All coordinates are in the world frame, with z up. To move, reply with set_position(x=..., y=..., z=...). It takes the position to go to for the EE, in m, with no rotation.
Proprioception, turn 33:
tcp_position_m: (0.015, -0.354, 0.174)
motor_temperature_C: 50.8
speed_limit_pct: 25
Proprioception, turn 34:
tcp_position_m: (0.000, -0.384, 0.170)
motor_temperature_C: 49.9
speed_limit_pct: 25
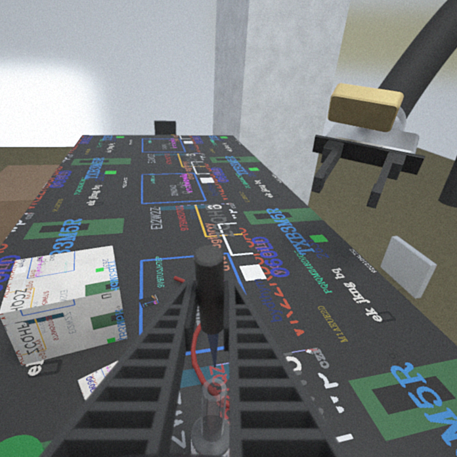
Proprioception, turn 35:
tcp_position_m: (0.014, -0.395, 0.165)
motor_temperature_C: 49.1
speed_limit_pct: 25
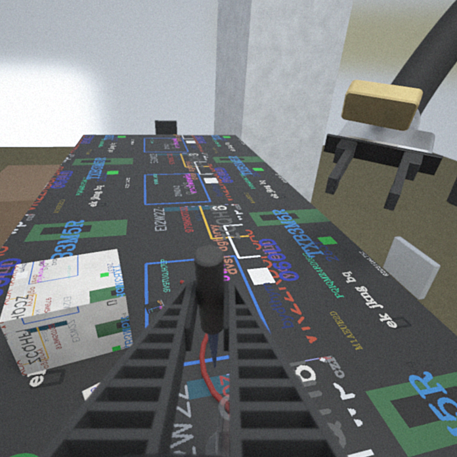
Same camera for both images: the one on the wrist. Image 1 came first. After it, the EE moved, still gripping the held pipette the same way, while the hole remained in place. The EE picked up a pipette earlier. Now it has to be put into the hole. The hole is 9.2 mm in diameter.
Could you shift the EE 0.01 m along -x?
set_position(x=0.004, y=-0.395, z=0.165)
